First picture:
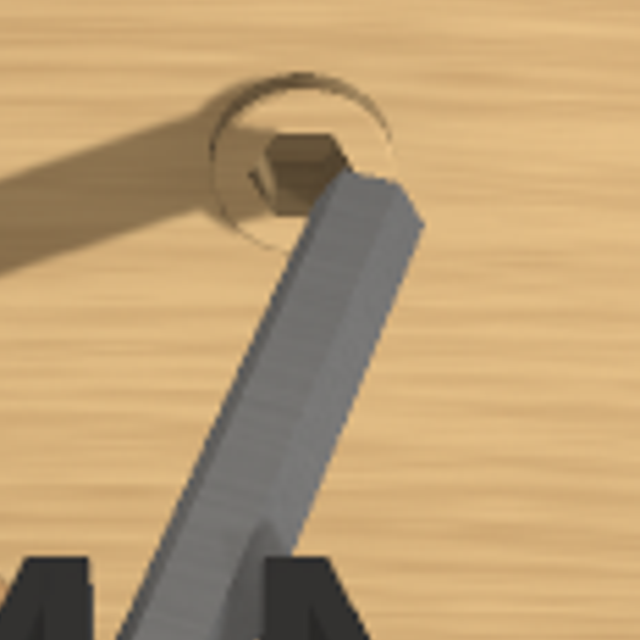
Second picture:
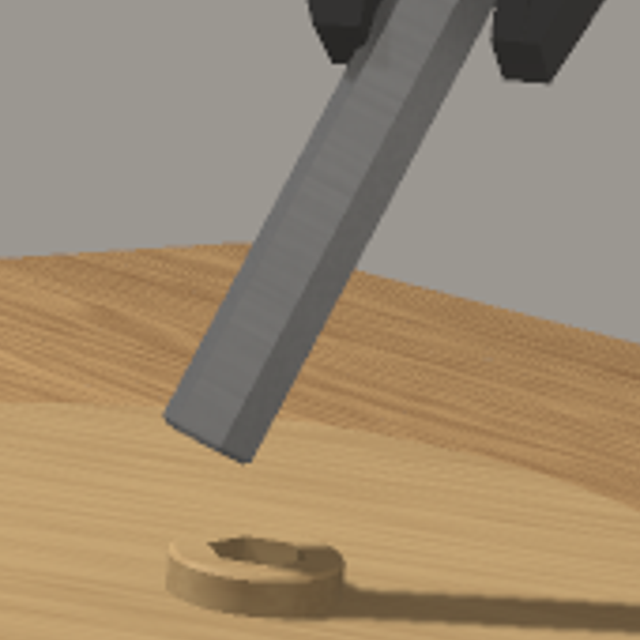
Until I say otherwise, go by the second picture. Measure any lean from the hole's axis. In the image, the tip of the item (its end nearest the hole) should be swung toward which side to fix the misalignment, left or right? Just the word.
right

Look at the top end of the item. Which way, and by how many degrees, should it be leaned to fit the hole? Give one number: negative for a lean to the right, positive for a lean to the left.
+23°

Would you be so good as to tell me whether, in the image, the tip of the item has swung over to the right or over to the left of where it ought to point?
It has swung 23° over to the left.

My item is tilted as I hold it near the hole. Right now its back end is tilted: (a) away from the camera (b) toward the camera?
a

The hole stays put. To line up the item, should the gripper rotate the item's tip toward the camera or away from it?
Rotate the tip 12° away from the camera.

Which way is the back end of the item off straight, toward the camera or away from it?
Away from the camera, by 12°.

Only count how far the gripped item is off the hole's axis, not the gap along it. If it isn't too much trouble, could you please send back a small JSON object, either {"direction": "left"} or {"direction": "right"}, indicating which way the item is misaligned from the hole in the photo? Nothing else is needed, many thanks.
{"direction": "left"}

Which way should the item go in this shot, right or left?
It should go right.

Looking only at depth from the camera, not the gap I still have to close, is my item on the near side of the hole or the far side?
It's on the near side.

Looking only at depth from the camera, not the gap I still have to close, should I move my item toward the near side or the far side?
Toward the far side.
